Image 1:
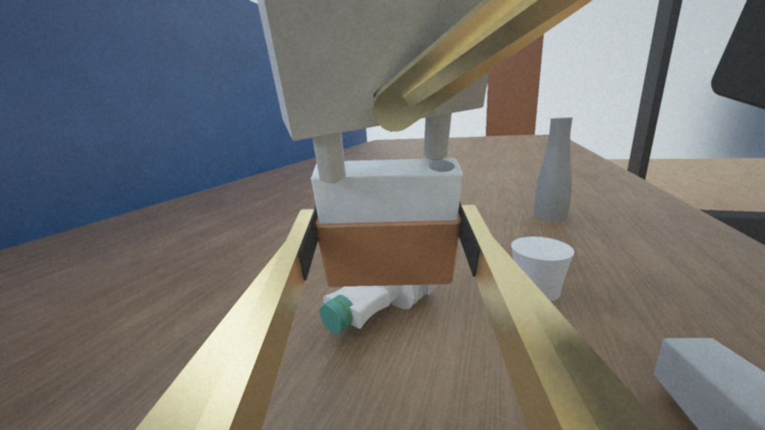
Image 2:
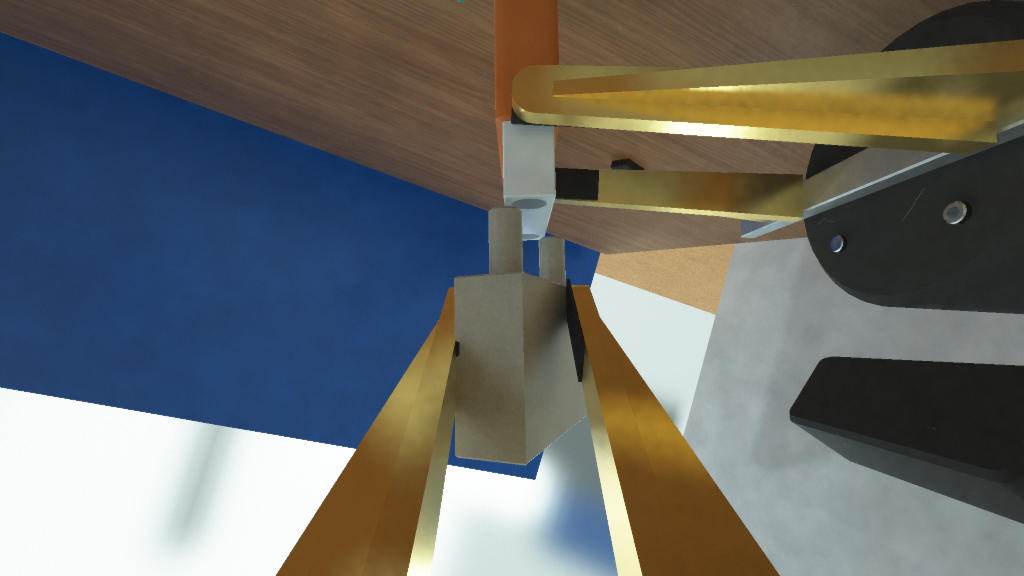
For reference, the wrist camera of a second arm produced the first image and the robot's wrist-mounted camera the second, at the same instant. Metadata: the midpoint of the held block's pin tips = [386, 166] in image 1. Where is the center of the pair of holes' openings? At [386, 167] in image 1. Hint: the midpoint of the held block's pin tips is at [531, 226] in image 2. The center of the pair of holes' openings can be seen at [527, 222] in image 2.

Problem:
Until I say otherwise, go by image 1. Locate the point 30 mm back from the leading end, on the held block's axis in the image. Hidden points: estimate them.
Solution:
[384, 55]
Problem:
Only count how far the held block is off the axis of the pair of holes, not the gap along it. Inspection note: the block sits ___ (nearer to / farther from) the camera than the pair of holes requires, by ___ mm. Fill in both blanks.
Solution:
Nearer to, 0.9 mm
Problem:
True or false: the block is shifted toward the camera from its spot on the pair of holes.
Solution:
True
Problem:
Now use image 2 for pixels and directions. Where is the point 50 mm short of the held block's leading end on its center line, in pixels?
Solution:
[536, 422]
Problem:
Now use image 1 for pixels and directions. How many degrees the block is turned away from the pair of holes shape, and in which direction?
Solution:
22° counterclockwise
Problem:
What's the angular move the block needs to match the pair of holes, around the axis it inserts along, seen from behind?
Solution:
22 degrees clockwise
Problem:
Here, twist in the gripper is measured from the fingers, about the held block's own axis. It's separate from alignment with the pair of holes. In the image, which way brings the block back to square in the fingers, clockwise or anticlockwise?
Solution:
clockwise
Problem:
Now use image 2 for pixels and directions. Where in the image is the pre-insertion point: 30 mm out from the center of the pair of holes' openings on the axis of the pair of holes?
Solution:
[530, 338]
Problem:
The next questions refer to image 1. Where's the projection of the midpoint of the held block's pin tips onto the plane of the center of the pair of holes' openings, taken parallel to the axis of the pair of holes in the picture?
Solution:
[386, 168]
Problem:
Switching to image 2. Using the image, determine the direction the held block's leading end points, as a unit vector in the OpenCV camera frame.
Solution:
[-0.02, -0.99, 0.10]
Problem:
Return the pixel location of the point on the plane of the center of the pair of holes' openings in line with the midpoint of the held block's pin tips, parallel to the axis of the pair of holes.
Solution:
[531, 222]
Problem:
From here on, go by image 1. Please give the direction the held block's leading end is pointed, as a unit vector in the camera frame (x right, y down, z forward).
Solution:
[0.03, 0.81, 0.59]
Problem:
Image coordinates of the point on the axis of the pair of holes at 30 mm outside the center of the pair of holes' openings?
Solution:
[383, 58]
